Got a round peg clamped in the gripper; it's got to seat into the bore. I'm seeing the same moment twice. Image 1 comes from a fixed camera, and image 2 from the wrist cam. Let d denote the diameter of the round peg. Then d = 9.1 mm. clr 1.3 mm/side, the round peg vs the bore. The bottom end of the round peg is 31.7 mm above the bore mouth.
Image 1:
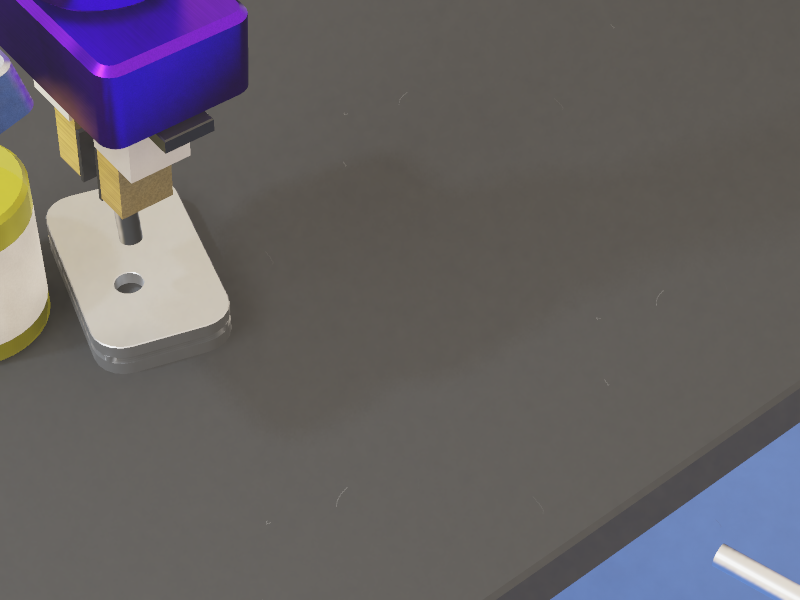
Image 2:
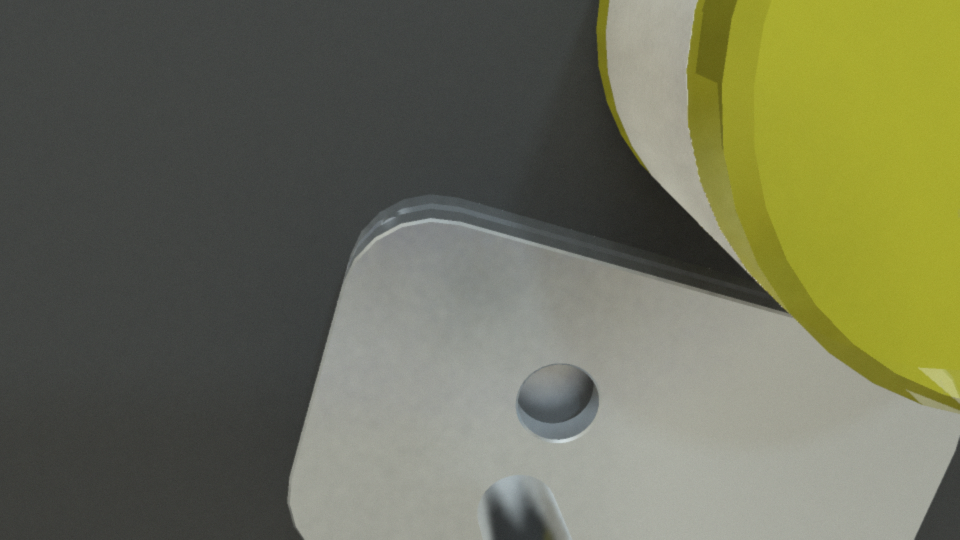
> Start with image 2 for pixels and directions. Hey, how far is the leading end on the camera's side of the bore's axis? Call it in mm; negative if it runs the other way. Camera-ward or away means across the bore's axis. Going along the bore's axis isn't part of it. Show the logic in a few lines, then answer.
Image 2: leading end at [516, 511], bore at [558, 403]
Image 1: leading end at [131, 237], bore at [128, 282]
Let g be the gap along the axis, d the offset away from image 2's camera, and s the offset to the right in image 2
s ≈ -8.1 mm
In image 2 it looks 10.4 mm out along the axis: 0.42 g + 0.9 d + 0.06 s = 10.4
In image 1 it looks 17.1 mm out along the axis: 0.72 g + 0.45 d + 0.53 s = 17.1
Solving: g = 31.3 mm, d = -2.5 mm
Final answer: 2.5

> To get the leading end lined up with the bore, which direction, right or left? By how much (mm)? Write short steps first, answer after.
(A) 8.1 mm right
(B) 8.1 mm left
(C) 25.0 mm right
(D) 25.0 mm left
Leading end at [516, 511], bore at [558, 403]
Gap along the axis ≈ 31.7 mm
Pushed straight in, it lands at [499, 398]
Its miss has a component of 56.9 px left
Scale that way ≈ 6.99 px/mm
Offset = 56.9 / 6.99 = 8.1 mm
Final answer: A

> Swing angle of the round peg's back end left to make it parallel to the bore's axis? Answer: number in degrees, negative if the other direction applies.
5
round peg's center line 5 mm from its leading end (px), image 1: [129, 227]
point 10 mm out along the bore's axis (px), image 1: [126, 264]
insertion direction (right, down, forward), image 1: [-0.02, 0.70, 0.71]
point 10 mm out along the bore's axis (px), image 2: [567, 434]
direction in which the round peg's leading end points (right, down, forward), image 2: [-0.13, -0.28, 0.95]
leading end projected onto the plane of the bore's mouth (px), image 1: [138, 295]
